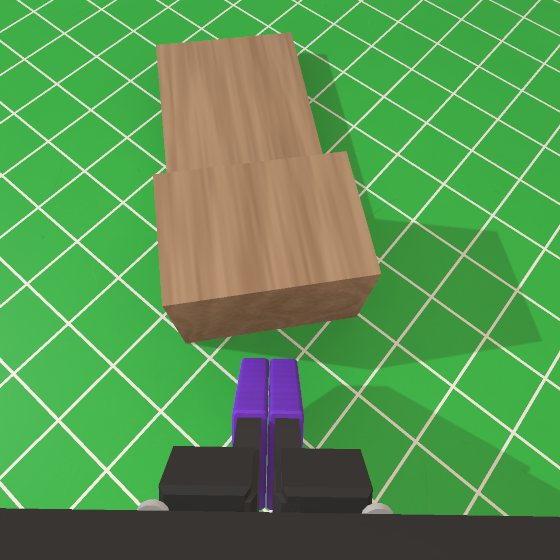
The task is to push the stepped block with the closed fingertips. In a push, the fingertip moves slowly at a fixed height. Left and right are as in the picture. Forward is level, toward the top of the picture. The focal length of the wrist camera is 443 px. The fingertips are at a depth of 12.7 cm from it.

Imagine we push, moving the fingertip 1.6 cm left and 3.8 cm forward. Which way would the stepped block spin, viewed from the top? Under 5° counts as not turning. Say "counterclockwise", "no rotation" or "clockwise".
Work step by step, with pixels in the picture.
The push goes from (268, 398) to (218, 276).
In the picture, it goes mostly up.
The center of mass is at (252, 198).
The push's line passes left of the center of mass.
Pushing up, left of the center of mass, turns it clockwise.
Answer: clockwise
